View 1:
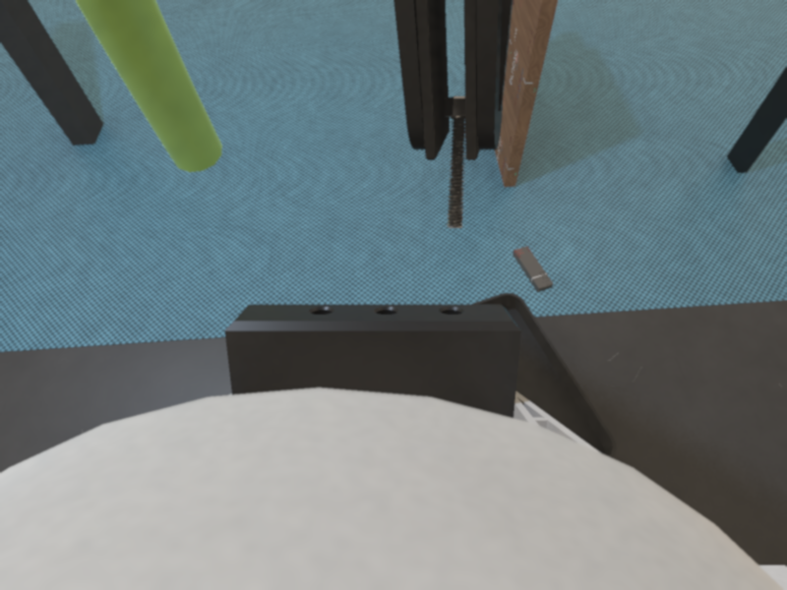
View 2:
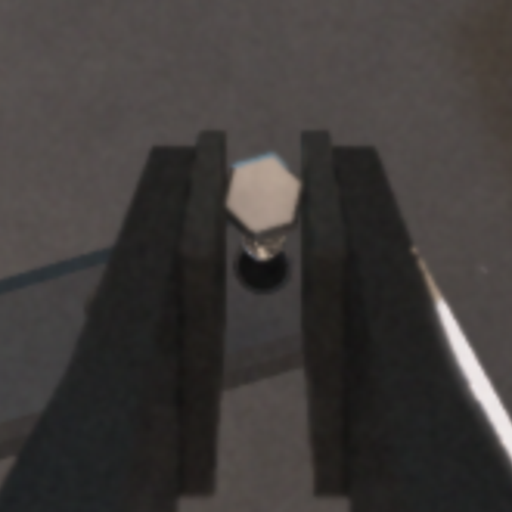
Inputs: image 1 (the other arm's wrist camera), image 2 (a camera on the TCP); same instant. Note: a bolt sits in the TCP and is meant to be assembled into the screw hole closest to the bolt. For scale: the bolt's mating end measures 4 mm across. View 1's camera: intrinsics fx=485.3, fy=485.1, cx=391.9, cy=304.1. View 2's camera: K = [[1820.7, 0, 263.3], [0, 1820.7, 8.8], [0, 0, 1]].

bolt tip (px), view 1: [454, 227]
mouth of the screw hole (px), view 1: [451, 310]
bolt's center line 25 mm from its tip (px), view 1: [459, 116]
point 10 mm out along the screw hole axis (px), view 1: [452, 272]
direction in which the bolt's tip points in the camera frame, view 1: [0.00, 0.95, 0.31]
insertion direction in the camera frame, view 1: [0.00, 0.95, 0.31]
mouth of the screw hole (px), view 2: [263, 264]
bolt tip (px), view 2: [263, 239]
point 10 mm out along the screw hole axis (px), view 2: [263, 253]
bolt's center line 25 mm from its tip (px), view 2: [263, 201]
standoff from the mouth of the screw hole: 21.4 mm
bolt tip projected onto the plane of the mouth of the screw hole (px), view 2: [263, 264]
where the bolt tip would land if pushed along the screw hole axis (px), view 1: [451, 310]
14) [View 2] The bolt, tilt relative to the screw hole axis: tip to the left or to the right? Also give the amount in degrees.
0°
